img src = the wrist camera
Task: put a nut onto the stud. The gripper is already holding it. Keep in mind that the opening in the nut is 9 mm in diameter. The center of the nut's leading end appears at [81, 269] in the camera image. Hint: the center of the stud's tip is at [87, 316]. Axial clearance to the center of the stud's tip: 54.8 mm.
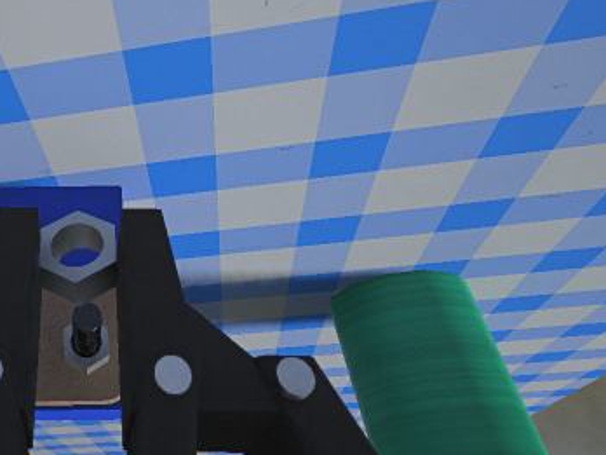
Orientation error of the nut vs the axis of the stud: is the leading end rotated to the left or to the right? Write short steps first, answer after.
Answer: Leading end at [81, 269]
10 mm back along its center line: [74, 232]
If it were straight, that would be at [81, 243]
The difference has a component of 7.8 px to the left
At about 6.16 px/mm, that's 7.8 / 6.16 = 1.3 mm
Its tail end leans asin(1.3 / 10) = 7° that way, so its leading end points to the right
So: right
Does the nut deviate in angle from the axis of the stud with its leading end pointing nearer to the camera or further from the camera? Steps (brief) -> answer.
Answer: Leading end at [81, 269]
10 mm back along its center line: [74, 232]
If it were straight, that would be at [81, 243]
The difference has a component of 11.6 px further from the camera
At about 5.67 px/mm, that's 11.6 / 5.67 = 2.0 mm
Its tail end leans asin(2.0 / 10) = 12° that way, so its leading end points nearer to the camera
So: nearer
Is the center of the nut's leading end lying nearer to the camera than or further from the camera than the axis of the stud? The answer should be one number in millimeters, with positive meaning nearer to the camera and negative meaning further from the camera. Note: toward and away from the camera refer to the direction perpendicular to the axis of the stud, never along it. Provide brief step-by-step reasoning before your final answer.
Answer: Leading end at [81, 269], stud at [87, 316]
Gap along the axis ≈ 54.8 mm
Pushed straight on, it lands at [79, 361]
Its miss has a component of 45.8 px nearer to the camera
Scale that way ≈ 4.07 px/mm
Offset = 45.8 / 4.07 = 11.3 mm
So: 11.3
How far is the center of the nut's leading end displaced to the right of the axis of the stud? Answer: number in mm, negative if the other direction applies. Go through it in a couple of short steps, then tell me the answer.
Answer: Leading end at [81, 269], stud at [87, 316]
Gap along the axis ≈ 54.8 mm
Pushed straight on, it lands at [79, 361]
Its miss has a component of 6.3 px to the left
Scale that way ≈ 3.93 px/mm
Offset = 6.3 / 3.93 = 1.6 mm
So: -1.6
